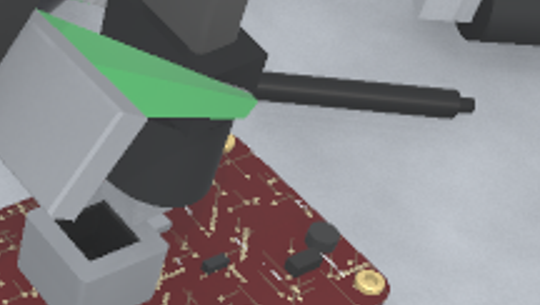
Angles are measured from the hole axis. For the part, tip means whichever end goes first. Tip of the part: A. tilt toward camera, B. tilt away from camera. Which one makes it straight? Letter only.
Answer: A
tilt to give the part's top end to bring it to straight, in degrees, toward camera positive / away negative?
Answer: -5°
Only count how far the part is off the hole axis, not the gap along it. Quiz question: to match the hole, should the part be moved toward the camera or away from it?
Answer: Toward it
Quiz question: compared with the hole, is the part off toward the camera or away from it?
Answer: Away from it
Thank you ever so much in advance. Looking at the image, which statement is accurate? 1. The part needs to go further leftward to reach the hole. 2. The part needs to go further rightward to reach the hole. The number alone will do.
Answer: 1
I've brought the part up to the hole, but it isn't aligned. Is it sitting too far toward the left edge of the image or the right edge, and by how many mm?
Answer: The right edge, 6.7 mm
